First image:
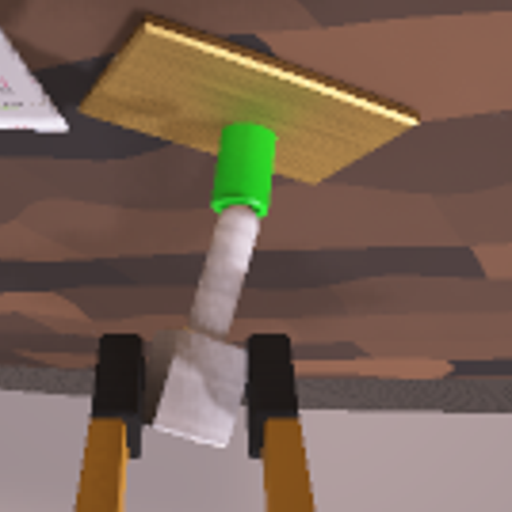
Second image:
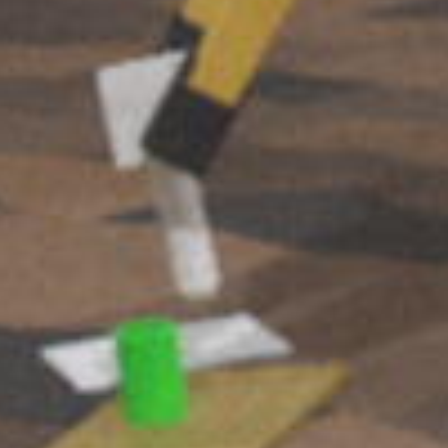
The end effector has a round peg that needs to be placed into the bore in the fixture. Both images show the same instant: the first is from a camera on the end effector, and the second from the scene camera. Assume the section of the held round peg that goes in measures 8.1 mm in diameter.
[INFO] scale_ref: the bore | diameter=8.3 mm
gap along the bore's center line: 3.4 mm
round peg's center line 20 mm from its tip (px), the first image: (215, 301)
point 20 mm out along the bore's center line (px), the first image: (227, 300)
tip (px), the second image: (201, 303)
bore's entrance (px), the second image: (144, 327)
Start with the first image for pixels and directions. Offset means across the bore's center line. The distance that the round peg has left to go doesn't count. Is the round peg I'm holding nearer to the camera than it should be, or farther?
It's nearer than it should be.
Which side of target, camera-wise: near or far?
Near.
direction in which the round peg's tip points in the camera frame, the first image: [0.28, -0.92, 0.27]
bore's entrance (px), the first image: (239, 209)
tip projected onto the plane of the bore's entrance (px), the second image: (203, 320)
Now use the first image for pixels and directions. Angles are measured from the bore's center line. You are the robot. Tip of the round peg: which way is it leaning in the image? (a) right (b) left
a
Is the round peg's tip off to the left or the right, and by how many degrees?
The right, 8°
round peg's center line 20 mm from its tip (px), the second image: (178, 199)
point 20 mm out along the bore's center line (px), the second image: (130, 224)
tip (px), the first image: (243, 205)
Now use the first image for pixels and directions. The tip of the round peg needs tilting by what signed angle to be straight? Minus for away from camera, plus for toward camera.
-5°
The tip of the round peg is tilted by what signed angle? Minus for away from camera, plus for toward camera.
+5°
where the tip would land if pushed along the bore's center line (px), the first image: (245, 190)
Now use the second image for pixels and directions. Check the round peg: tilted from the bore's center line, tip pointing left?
no
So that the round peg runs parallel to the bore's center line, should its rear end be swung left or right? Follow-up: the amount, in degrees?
5 degrees right
